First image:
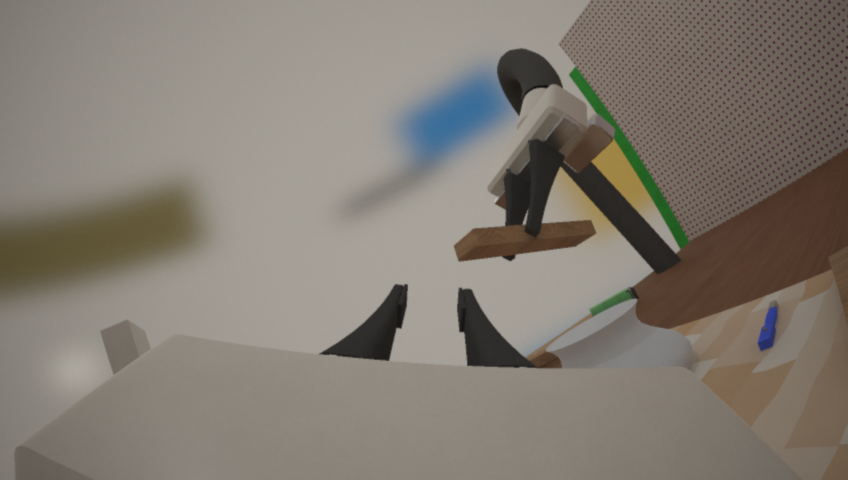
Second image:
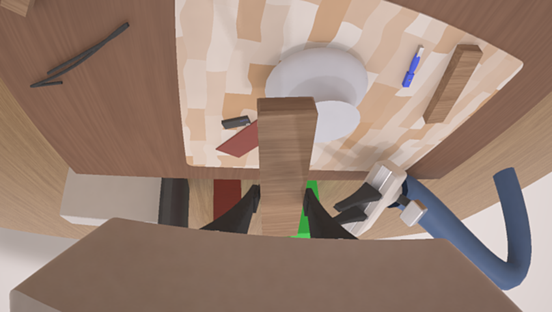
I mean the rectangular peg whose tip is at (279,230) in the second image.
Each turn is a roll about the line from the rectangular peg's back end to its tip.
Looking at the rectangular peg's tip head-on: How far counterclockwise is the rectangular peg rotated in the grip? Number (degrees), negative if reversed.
-8.2
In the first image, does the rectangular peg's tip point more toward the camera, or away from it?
toward
